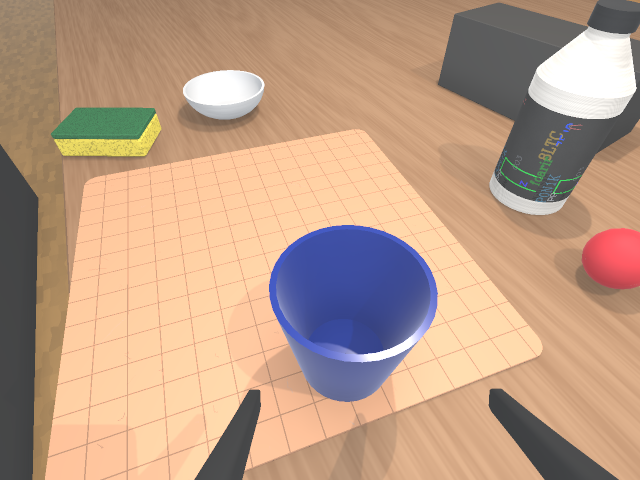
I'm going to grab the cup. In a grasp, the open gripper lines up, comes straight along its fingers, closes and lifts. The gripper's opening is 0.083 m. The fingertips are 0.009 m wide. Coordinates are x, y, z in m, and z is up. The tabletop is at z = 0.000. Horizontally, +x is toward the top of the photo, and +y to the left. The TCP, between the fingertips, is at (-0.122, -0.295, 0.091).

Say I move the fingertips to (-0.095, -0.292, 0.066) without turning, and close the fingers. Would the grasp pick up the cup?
No.
